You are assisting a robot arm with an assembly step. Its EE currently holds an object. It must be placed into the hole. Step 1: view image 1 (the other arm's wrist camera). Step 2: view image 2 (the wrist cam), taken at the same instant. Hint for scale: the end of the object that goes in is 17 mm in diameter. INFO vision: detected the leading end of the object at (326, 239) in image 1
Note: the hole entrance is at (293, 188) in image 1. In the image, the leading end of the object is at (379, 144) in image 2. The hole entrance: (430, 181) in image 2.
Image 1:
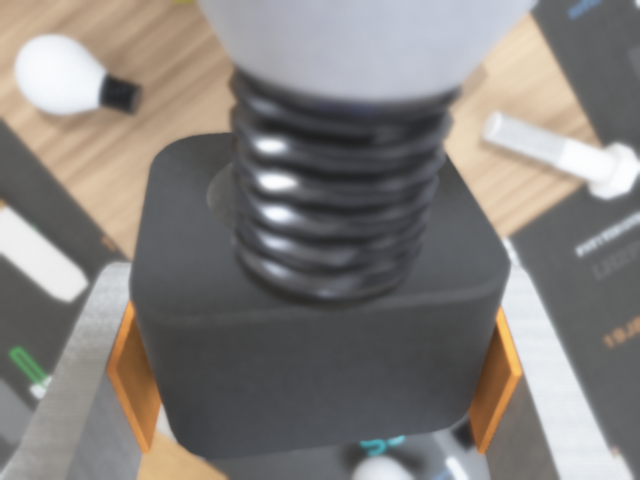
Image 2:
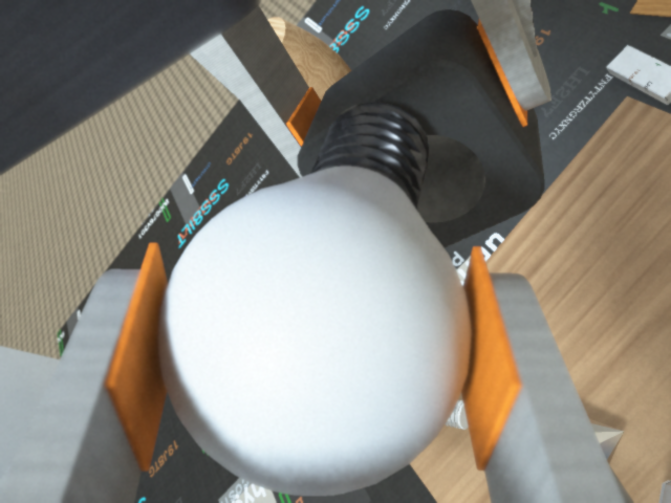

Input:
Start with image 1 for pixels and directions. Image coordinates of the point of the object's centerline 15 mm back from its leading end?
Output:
(344, 76)
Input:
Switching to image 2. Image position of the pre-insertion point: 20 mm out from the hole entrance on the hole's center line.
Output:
(420, 260)
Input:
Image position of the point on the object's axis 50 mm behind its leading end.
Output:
(285, 422)
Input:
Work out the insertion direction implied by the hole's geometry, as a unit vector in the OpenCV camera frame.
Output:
[0.19, -0.67, 0.72]
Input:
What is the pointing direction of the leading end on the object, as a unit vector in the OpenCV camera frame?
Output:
[0.25, -0.70, 0.67]
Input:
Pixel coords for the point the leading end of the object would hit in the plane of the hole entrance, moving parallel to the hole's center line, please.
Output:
(381, 138)
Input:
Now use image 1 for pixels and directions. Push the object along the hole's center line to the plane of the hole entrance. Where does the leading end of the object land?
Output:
(326, 257)
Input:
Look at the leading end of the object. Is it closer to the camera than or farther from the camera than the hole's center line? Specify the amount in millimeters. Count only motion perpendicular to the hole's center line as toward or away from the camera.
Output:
closer, 11.3 mm
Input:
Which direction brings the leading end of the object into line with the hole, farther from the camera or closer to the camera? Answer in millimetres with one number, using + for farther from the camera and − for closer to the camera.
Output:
11.3
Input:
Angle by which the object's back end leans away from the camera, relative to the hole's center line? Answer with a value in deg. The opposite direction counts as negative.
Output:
1
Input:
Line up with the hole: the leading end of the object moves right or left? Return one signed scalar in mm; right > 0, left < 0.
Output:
-3.2
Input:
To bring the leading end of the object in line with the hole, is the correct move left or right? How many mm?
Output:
left, 3.2 mm
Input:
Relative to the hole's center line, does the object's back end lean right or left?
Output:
right
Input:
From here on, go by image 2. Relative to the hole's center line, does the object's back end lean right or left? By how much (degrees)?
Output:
left, 3°
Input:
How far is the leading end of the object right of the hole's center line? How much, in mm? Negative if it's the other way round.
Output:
-9.5
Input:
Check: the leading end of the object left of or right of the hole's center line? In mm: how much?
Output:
left, 9.5 mm
